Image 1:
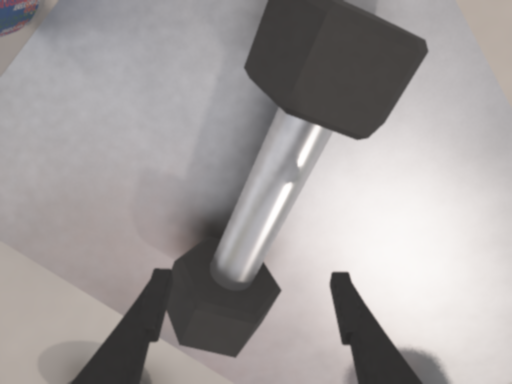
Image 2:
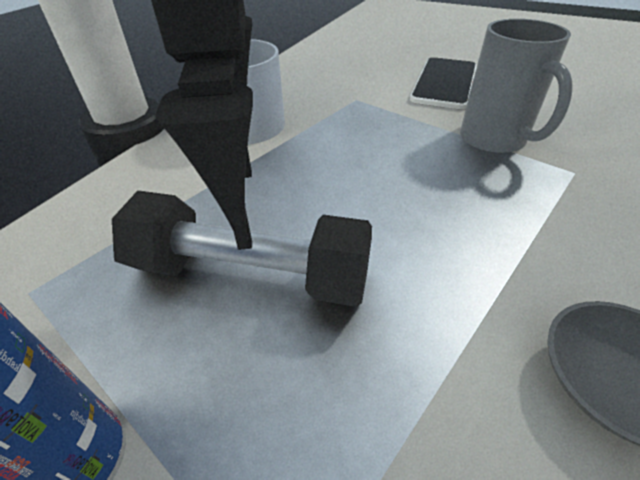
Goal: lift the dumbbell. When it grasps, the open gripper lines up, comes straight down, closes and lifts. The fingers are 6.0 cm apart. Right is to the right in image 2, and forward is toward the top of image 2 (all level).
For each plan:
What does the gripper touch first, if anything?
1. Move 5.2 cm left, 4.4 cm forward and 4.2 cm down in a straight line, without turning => The dumbbell
